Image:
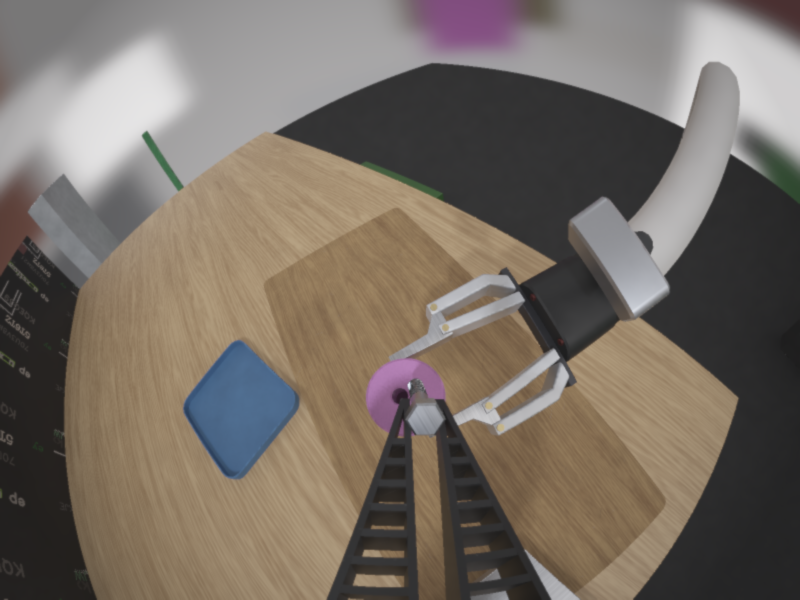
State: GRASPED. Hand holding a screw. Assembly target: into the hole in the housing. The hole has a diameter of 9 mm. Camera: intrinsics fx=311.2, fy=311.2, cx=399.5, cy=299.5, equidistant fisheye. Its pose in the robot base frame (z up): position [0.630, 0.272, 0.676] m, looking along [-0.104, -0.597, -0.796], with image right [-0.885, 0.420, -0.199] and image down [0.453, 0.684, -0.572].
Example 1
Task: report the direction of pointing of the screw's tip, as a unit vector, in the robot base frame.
[-0.07, -0.59, -0.80]
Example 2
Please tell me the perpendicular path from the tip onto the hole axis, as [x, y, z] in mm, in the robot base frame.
[10.0, 0.2, -0.1]
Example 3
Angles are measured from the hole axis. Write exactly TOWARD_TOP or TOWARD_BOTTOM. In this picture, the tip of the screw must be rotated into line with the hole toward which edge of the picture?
TOWARD_BOTTOM
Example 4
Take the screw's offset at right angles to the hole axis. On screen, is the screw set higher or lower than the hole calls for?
higher
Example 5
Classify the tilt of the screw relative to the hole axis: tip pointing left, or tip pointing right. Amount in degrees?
Left, 5°
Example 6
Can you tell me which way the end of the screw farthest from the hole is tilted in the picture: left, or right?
Right
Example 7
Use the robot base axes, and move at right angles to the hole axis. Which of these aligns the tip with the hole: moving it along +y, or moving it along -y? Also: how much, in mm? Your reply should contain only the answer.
+y, 0.2 mm
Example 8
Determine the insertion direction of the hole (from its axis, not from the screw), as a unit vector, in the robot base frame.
[0.00, -0.28, -0.96]
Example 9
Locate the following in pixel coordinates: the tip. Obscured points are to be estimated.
(415, 385)
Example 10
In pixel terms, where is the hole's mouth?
(399, 396)
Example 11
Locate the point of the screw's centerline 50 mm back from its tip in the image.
(425, 419)
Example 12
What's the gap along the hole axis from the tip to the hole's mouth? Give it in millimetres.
Unclear from nearly end-on: about 8 to 26 mm. A look from the side would settle it.
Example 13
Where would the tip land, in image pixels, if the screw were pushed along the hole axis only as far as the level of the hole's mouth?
(416, 387)
